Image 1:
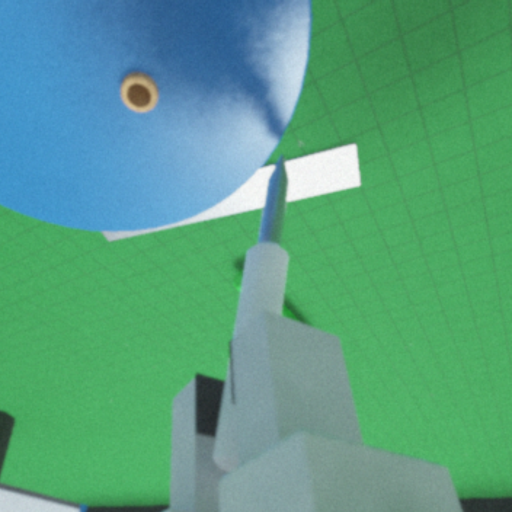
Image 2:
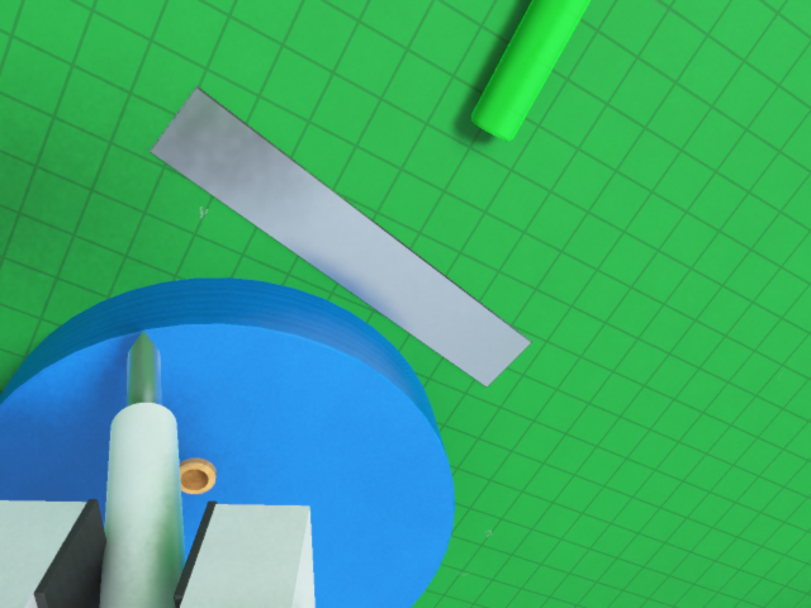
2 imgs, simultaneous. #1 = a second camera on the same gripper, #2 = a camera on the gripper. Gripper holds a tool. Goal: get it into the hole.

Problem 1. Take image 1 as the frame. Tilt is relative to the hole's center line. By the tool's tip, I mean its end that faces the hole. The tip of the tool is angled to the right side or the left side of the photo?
It is angled to the right side.
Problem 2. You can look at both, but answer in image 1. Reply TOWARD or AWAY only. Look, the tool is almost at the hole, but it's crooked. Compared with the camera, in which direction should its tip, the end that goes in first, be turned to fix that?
AWAY
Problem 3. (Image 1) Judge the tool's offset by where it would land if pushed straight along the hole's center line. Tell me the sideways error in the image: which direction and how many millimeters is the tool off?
Right, 39.2 mm
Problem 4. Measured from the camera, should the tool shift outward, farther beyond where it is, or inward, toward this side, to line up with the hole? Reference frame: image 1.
Inward
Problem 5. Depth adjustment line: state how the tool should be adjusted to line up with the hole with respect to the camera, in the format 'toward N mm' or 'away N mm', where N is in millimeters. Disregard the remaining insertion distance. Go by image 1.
toward 12.0 mm
